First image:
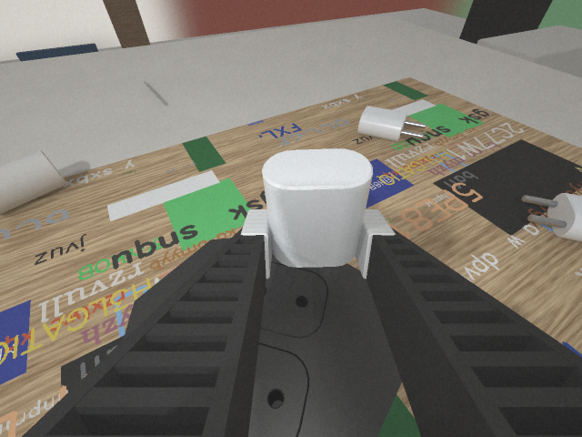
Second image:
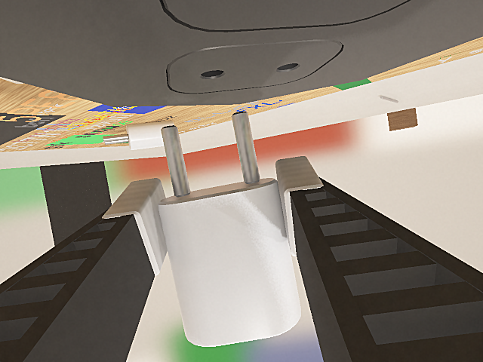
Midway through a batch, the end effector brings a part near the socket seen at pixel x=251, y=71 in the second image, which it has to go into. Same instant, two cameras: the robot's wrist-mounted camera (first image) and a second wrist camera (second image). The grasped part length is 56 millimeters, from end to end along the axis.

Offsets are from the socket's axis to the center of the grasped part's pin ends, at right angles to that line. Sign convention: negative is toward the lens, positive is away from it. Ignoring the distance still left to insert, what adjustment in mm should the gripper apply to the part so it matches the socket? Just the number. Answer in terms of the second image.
-6.5
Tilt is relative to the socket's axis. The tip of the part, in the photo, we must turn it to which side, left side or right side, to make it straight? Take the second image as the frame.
right
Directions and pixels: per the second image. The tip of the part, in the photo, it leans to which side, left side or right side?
left
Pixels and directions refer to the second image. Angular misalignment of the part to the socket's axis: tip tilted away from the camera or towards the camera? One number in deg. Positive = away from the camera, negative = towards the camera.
-1
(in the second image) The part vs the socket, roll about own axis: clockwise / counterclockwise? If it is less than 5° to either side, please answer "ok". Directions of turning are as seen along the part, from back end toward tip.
counterclockwise
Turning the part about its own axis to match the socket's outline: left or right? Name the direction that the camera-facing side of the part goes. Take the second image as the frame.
right
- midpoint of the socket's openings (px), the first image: x=281, y=295
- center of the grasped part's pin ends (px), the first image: x=313, y=274
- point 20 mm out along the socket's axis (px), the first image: x=279, y=271
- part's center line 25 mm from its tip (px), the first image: x=314, y=236
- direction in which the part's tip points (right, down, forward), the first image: [0.04, 0.70, 0.71]
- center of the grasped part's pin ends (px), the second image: x=203, y=119
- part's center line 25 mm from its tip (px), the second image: x=222, y=212
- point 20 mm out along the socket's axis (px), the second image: x=264, y=153
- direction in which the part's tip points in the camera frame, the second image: [-0.19, -0.98, -0.06]
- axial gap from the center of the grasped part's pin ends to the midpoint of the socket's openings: 8.6 mm
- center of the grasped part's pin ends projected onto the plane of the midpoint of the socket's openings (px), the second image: x=198, y=87
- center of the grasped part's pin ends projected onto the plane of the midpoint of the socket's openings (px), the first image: x=312, y=284
